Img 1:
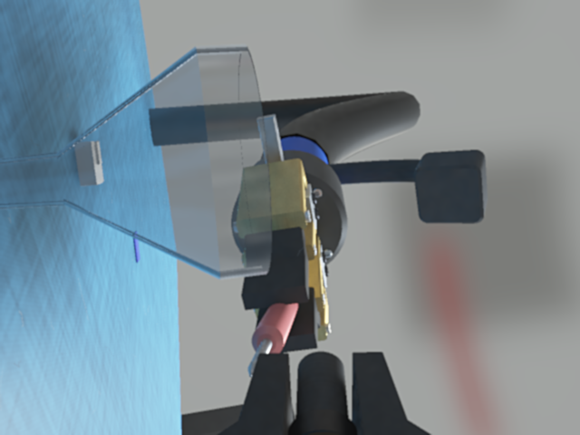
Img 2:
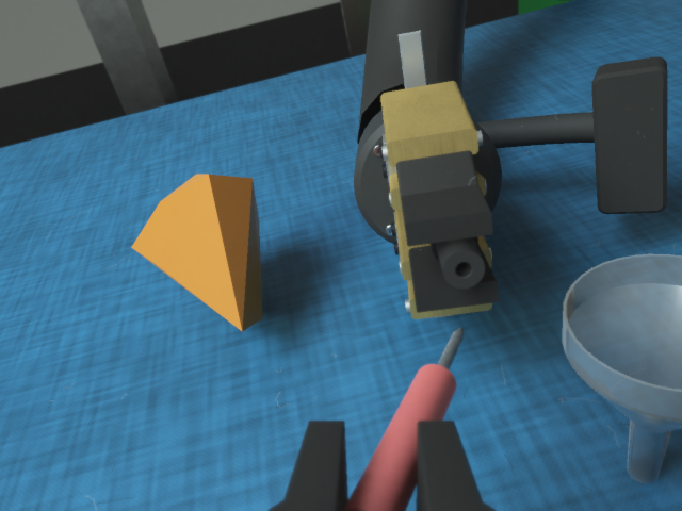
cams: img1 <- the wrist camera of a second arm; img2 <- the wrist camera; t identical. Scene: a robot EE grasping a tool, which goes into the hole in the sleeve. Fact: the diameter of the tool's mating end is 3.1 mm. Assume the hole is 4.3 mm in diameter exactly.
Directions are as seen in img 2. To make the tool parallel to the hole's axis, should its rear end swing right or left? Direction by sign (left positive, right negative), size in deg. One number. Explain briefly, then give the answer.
Tip at (462, 327)
50 mm back along its center line: (409, 438)
If it were straight, that would be at (496, 450)
The difference has a component of 80.6 px left
At about 4.92 px/mm, that's 80.6 / 4.92 = 16.4 mm
Its rear end leans asin(16.4 / 50) = 19° that way, so its tip points right
So: -19
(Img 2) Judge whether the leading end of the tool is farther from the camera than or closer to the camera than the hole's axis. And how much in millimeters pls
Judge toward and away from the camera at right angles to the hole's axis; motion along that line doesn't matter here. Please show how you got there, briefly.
Img 2: tip at (462, 327), hole at (463, 269)
Img 1: tip at (250, 376), hole at (320, 370)
Let g be the gap along the axis, d the offset away from img 2's camera, and s the offset to the right in img 2
s ≈ -5.1 mm
In img 2 it looks 15.0 mm out along the axis: 0.42 g + 0.91 d + 0.03 s = 15.0
In img 1 it looks -1.2 mm out along the axis: 0.64 g + 0.13 d + 0.75 s = -1.2
Solving: g = 0.8 mm, d = 16.3 mm
So: 16.3 mm farther
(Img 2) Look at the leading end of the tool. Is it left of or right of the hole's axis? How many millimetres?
5.1 mm left
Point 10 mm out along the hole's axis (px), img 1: (320, 344)
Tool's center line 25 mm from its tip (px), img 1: (265, 344)
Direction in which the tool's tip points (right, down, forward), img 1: [-0.10, 0.06, -0.99]
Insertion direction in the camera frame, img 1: [-0.04, 0.40, -0.92]
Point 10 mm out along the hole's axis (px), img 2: (469, 285)
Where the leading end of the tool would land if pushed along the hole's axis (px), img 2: (461, 326)
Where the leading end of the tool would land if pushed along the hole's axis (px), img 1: (250, 378)
